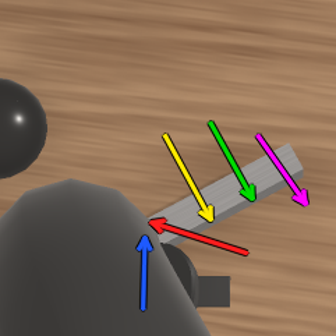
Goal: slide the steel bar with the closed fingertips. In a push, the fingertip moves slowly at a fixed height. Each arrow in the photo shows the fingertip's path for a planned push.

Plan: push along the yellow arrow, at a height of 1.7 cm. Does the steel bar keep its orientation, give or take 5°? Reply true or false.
false
